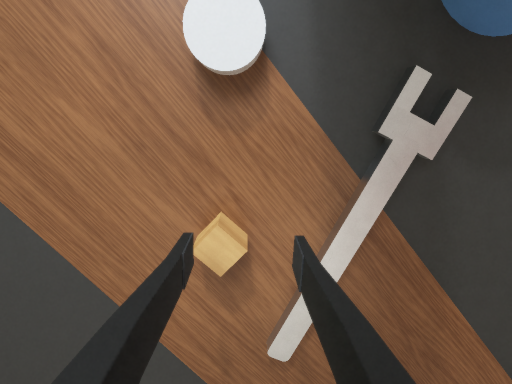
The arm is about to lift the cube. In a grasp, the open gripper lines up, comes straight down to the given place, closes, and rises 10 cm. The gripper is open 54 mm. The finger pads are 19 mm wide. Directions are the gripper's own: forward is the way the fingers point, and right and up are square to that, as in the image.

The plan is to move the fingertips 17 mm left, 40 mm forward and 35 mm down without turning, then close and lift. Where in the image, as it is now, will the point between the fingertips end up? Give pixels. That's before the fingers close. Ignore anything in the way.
[218, 269]

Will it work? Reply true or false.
false

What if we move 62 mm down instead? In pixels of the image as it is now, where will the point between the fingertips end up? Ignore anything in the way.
[240, 345]

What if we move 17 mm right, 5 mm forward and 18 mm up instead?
[275, 217]

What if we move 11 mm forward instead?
[244, 241]
